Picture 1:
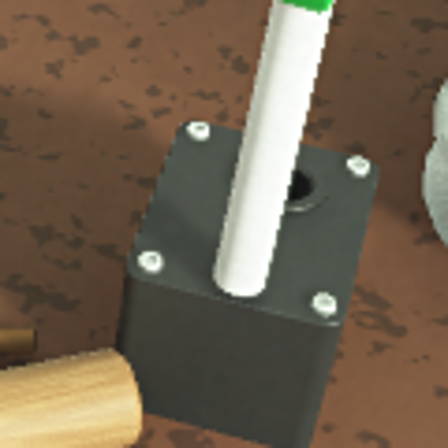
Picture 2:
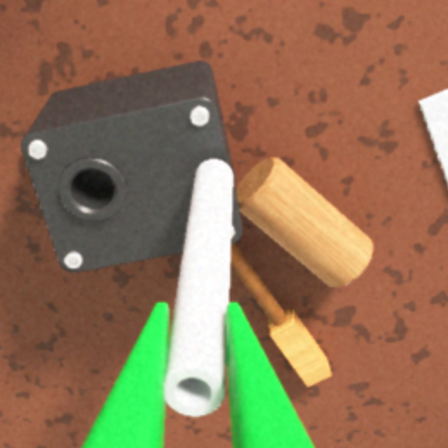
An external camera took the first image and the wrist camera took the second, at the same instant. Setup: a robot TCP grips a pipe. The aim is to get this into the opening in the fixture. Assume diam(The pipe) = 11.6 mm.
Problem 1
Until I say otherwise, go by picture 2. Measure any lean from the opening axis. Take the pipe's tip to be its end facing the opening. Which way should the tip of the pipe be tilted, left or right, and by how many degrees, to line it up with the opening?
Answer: Left, 4 degrees
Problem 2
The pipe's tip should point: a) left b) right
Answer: a
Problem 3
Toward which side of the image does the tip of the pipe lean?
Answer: Right
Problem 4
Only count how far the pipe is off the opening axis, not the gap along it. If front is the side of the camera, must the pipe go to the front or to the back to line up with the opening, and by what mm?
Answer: To the back, 11 mm.
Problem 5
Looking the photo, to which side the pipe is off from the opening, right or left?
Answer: Right
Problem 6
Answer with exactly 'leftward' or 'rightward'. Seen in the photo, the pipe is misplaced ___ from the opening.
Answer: rightward
